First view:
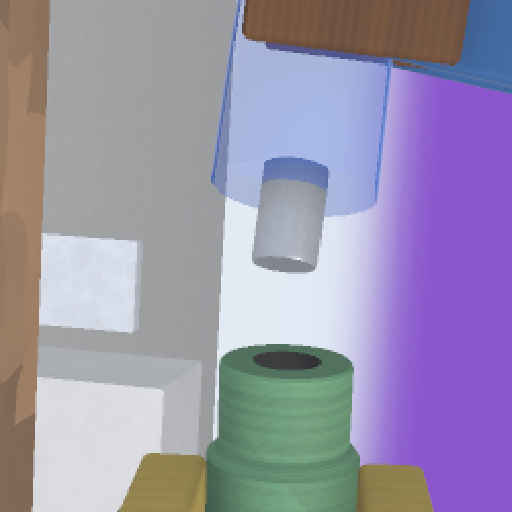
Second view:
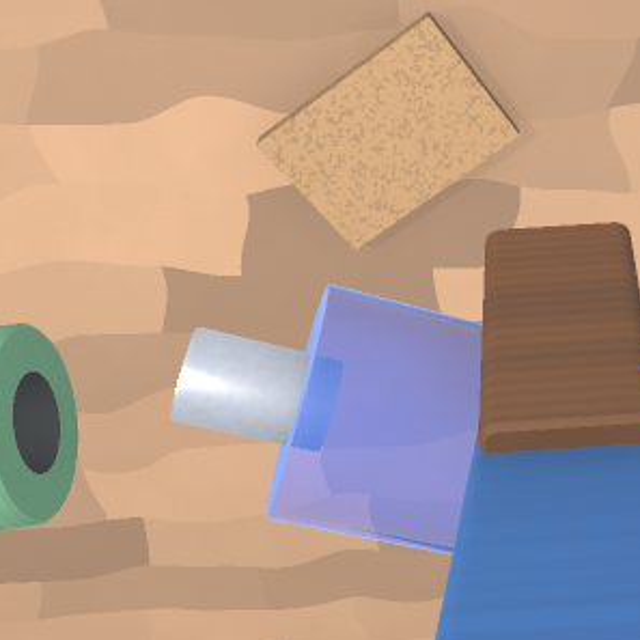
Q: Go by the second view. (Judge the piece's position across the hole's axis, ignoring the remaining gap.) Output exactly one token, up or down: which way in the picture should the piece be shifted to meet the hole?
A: down
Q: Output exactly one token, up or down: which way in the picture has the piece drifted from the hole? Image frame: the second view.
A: up
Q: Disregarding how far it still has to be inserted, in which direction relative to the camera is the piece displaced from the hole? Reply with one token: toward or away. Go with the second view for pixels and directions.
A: toward
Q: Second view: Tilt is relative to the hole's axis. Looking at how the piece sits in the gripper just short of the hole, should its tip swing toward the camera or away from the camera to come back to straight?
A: Its tip should swing 13° away from the camera.
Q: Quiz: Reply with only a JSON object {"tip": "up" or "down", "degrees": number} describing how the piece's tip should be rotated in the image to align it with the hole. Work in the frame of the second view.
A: {"tip": "down", "degrees": 21}
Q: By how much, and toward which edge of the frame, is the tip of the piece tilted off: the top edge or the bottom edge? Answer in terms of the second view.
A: 21° toward the top edge
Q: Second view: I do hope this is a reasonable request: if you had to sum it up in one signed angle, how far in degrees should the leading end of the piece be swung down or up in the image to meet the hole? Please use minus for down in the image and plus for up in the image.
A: -21°
